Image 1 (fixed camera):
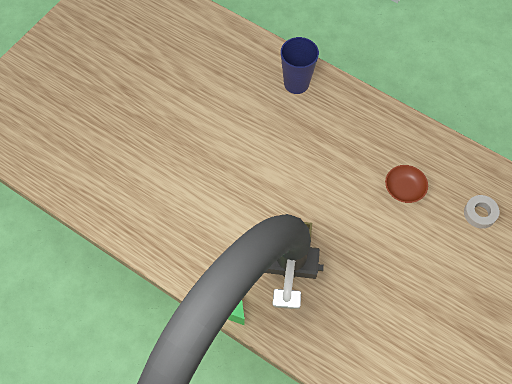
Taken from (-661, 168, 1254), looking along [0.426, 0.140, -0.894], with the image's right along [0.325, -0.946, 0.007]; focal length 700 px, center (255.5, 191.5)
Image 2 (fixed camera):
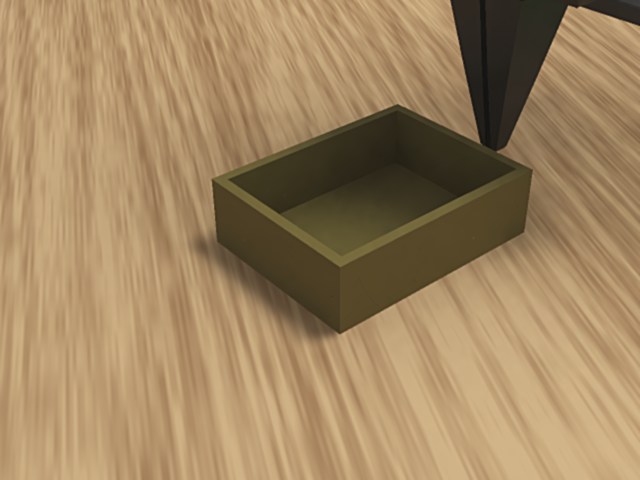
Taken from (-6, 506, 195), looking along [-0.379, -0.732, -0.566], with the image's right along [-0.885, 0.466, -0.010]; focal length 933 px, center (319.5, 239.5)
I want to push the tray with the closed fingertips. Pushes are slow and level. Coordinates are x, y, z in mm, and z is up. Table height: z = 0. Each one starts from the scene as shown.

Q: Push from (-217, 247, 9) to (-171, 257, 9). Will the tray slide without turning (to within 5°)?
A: Yes

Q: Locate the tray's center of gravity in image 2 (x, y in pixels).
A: (371, 215)

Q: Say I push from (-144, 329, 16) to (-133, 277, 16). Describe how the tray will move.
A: It slides, and turns clockwise by about 20° (seen from above).

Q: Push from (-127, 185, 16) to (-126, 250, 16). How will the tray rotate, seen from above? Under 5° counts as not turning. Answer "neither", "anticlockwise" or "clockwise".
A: anticlockwise

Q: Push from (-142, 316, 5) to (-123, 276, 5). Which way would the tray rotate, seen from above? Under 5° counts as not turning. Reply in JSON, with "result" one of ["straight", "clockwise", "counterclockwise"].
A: {"result": "clockwise"}

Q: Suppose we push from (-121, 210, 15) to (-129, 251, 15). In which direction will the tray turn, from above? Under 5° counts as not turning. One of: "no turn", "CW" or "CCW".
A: CCW

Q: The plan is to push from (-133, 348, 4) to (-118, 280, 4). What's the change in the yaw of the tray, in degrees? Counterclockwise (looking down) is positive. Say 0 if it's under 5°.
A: -24
